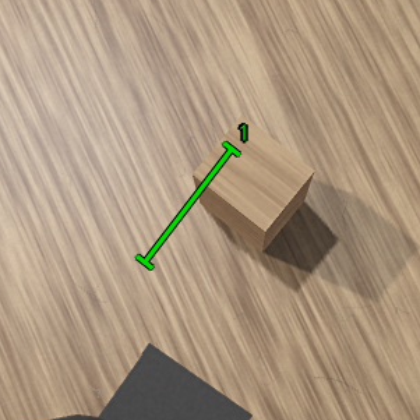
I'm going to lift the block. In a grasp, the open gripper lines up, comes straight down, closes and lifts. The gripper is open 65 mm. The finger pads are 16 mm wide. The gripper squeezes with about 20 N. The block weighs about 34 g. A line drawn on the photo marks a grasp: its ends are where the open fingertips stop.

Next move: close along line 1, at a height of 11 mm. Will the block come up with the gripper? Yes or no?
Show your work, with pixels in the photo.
Open fingertips: (144, 262) and (231, 149)
Way in: a finger hits the block at (235, 122).
Answer: No
